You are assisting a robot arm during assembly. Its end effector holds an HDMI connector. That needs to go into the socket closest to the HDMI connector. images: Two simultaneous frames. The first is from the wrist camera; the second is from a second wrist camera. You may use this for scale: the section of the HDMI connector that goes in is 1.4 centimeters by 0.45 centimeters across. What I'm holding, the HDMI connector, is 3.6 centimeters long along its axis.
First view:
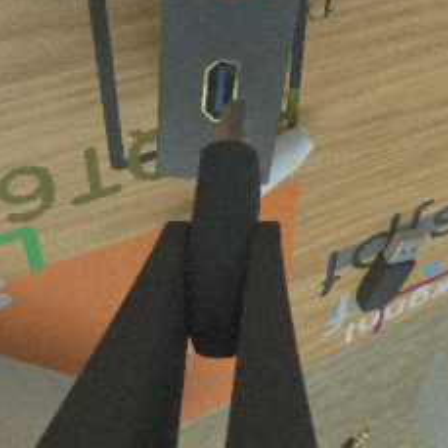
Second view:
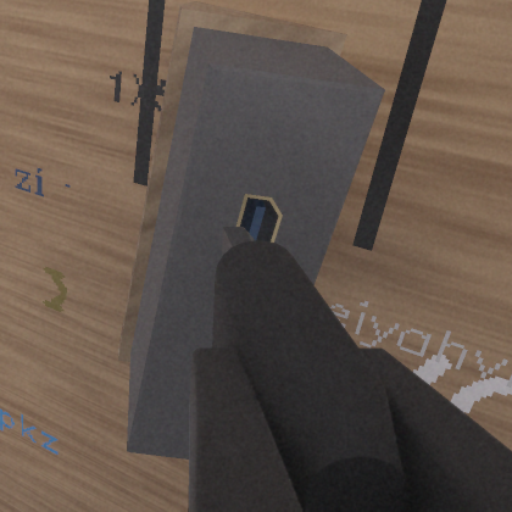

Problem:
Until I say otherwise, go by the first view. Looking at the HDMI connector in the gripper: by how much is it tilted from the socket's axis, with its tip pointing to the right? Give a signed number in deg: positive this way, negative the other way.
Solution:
0
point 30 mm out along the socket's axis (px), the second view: [311, 425]
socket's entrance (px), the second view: [252, 242]

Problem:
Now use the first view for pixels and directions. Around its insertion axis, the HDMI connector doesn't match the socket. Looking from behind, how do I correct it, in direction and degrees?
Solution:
Clockwise by 8°

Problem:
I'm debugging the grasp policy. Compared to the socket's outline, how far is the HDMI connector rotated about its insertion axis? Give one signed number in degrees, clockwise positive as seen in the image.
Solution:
-8°
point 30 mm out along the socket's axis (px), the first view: [203, 229]

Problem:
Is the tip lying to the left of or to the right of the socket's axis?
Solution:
right
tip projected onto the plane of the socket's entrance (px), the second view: [228, 241]

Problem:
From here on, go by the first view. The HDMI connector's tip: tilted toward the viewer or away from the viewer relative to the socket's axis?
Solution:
toward

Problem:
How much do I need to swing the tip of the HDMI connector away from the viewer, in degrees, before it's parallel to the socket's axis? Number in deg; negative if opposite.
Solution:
+12
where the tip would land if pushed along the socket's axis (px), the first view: [239, 91]
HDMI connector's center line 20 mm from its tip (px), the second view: [279, 371]
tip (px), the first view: [236, 122]
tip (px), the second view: [237, 275]
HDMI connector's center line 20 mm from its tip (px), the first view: [225, 231]
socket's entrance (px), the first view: [220, 91]
